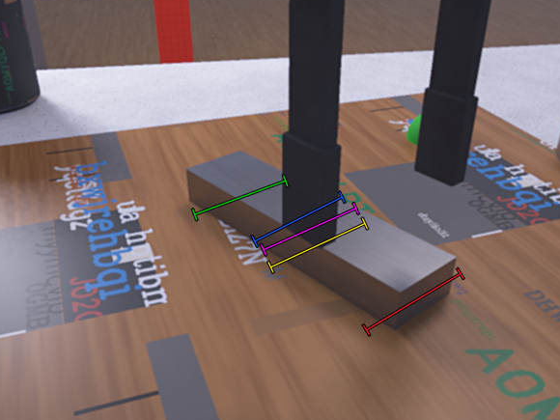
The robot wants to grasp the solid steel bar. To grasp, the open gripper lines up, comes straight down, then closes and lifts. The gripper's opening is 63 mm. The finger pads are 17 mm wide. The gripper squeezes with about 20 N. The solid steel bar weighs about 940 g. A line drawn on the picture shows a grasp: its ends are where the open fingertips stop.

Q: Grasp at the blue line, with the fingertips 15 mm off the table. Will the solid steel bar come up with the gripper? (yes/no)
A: yes
